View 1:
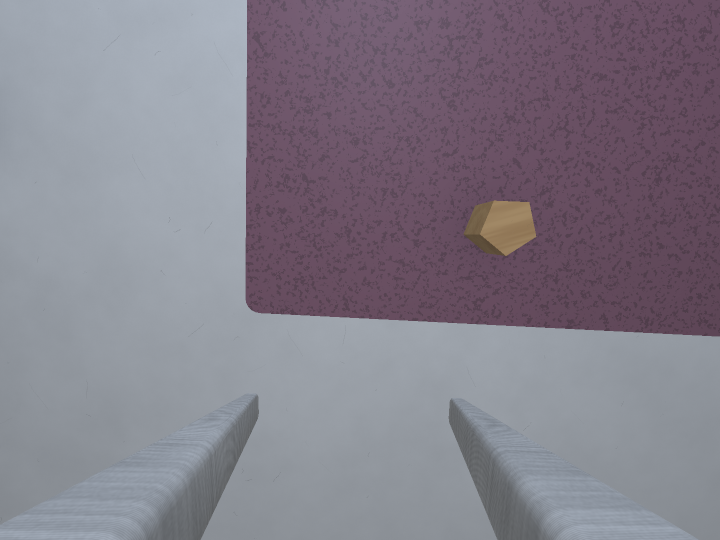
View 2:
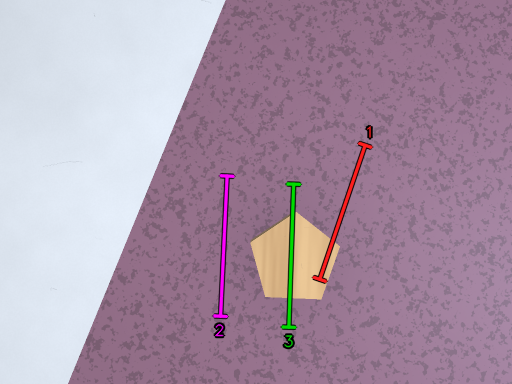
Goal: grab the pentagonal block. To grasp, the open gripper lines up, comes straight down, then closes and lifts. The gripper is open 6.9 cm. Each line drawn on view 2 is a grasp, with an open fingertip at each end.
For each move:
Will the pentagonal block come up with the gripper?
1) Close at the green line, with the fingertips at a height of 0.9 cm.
Yes.
